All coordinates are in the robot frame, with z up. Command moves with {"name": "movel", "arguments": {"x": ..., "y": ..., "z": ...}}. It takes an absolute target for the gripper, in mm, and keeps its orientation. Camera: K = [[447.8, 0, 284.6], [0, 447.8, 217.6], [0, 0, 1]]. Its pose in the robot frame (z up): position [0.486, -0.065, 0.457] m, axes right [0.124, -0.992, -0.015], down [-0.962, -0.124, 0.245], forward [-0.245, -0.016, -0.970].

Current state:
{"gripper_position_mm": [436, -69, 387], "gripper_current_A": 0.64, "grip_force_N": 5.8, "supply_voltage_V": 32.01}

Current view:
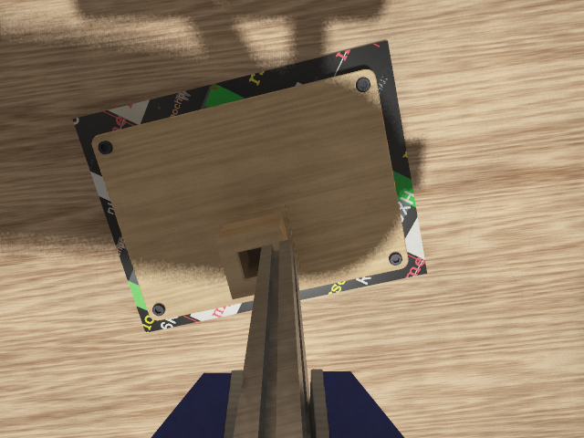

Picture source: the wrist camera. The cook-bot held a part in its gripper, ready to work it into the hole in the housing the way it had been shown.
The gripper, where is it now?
[436, -69, 387]
